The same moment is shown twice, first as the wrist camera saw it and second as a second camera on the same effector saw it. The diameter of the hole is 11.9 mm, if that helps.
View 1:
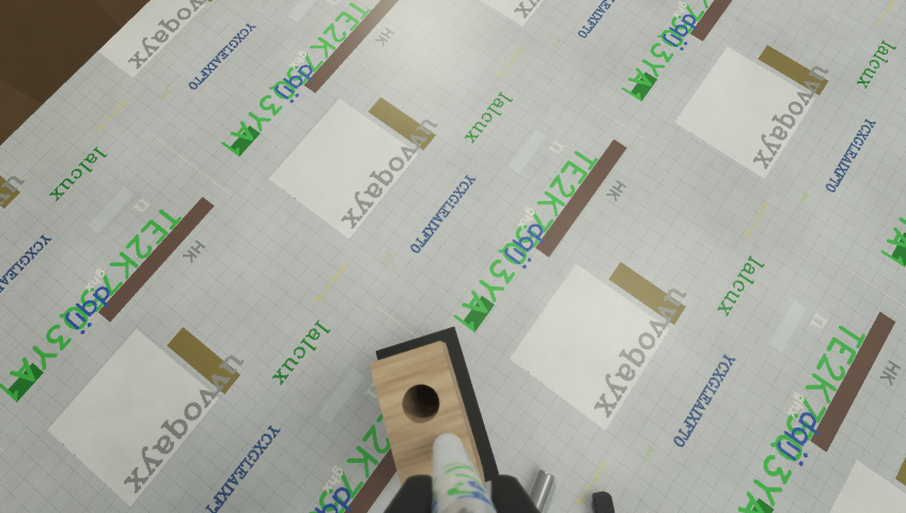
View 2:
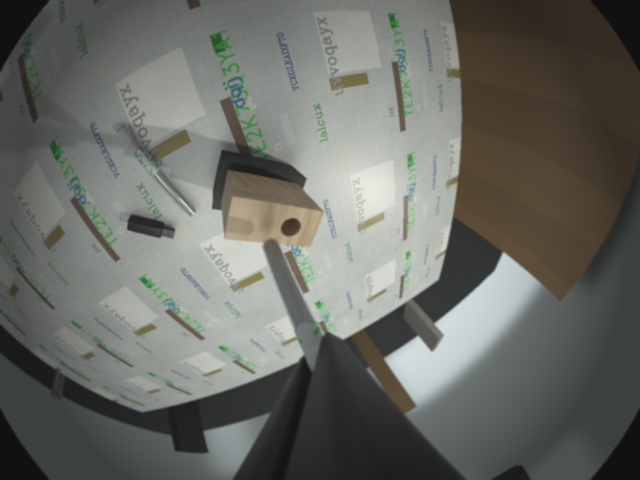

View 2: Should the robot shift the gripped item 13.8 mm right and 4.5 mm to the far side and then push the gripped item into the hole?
Not yet. Tilt the gripped item's back end 5.1° to the near side, pivoting on its leading end. Then make that move, and slide it straight in.
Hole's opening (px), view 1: (420, 403)
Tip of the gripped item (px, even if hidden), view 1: (447, 449)
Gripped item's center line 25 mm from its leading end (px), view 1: (451, 465)
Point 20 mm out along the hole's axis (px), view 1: (414, 412)
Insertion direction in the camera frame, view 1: [0.00, 0.21, 0.98]
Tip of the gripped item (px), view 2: (269, 243)
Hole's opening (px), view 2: (290, 227)
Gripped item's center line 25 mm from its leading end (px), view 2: (284, 279)
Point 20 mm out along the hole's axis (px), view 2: (303, 247)
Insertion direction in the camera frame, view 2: [-0.40, -0.54, 0.74]
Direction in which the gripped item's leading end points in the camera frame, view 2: [-0.41, -0.61, 0.68]
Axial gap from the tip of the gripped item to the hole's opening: 10.5 mm
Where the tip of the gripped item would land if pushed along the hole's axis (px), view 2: (265, 232)
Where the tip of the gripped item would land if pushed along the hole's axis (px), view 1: (448, 442)
